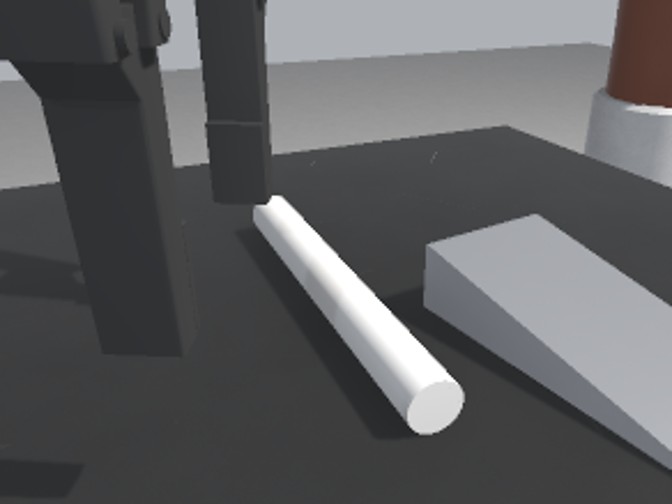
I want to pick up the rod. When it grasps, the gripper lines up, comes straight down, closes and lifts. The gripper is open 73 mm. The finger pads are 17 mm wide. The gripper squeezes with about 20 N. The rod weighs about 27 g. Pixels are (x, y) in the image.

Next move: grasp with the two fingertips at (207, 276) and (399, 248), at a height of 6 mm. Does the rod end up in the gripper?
Yes
